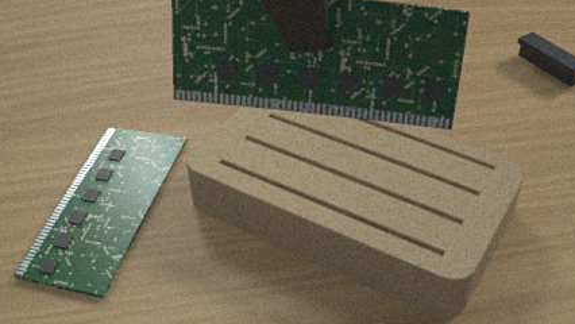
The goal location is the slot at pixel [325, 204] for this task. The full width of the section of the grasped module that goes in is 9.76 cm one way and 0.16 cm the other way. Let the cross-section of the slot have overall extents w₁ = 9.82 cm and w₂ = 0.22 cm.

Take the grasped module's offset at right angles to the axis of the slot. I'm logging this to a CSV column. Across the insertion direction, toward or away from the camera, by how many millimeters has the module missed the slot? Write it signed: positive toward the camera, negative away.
-3.8
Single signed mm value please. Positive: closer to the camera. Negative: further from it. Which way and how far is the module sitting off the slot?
-3.8
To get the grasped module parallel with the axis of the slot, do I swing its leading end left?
No
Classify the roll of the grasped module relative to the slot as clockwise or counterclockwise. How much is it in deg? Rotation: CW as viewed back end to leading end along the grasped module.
Counterclockwise, 23°
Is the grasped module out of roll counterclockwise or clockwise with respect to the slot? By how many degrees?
Counterclockwise, 23°
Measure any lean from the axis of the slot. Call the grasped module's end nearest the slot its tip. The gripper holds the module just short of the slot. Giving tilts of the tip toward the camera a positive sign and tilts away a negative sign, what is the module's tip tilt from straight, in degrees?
+13°
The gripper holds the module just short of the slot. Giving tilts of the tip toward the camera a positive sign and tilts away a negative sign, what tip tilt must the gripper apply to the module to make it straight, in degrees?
-13°
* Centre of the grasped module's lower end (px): (310, 112)
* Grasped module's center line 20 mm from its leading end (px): (313, 57)
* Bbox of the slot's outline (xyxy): [222, 160, 440, 253]
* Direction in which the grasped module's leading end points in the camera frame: [-0.06, 0.85, 0.52]
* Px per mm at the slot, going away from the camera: 1.8
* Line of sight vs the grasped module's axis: 66°
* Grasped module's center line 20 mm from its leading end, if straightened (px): (310, 63)
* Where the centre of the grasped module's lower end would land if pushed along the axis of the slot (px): (310, 197)
